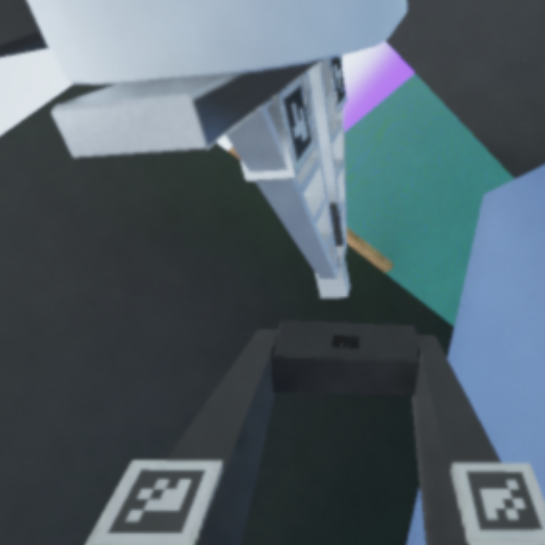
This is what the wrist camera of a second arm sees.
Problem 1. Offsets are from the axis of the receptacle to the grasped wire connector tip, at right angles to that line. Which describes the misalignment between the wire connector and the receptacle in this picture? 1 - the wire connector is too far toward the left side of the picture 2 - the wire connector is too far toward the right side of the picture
1

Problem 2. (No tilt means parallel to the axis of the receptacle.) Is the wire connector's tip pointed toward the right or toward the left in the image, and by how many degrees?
Toward the right, 11°

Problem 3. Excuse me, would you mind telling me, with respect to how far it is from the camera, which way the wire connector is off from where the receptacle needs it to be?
Too far from the camera
